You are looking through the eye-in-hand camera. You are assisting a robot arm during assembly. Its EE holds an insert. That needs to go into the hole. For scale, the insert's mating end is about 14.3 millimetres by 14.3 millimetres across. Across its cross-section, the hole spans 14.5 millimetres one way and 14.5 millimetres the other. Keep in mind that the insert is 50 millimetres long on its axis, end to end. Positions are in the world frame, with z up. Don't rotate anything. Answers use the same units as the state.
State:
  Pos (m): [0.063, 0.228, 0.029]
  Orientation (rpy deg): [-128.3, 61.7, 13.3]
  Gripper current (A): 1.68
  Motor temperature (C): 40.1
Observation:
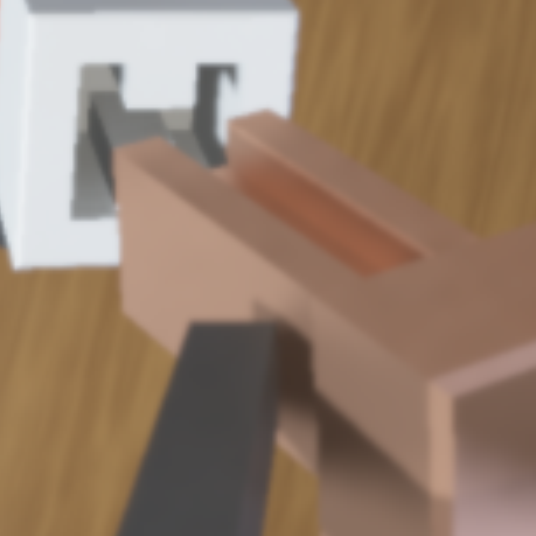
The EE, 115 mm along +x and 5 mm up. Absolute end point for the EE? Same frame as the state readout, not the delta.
[0.178, 0.228, 0.034]
